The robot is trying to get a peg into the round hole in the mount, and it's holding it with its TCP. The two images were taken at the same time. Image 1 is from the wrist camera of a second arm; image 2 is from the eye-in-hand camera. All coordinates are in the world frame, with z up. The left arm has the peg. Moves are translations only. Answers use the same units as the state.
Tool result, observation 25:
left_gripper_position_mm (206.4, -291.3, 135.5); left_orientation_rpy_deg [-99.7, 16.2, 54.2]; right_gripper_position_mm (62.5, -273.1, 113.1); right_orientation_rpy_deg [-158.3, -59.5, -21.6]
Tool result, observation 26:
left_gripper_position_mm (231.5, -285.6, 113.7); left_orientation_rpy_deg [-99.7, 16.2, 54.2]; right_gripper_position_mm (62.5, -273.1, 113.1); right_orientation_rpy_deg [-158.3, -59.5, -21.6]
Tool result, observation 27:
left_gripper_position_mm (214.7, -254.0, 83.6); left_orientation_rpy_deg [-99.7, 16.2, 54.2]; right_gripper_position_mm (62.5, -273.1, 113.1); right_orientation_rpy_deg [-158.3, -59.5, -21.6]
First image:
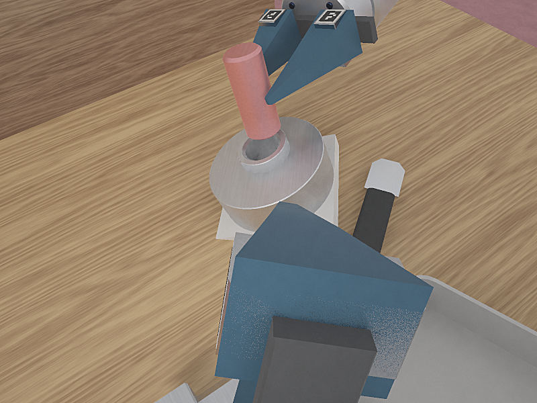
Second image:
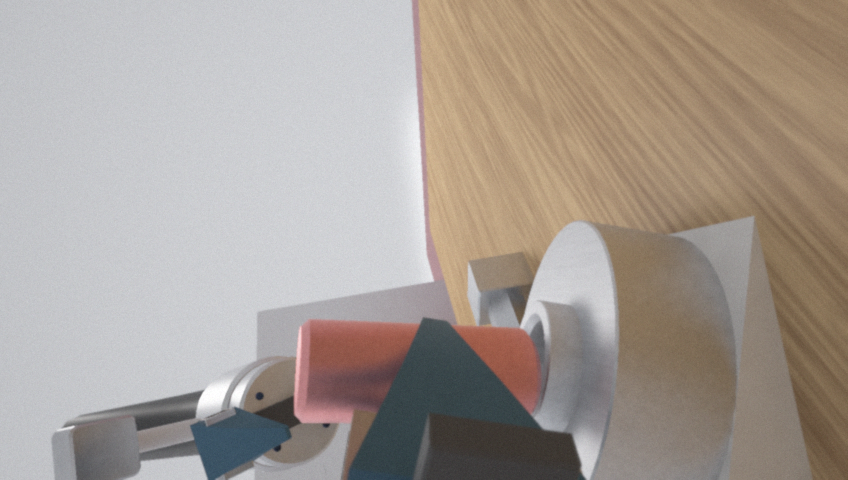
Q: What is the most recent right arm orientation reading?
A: [-158.3, -59.5, -21.6]
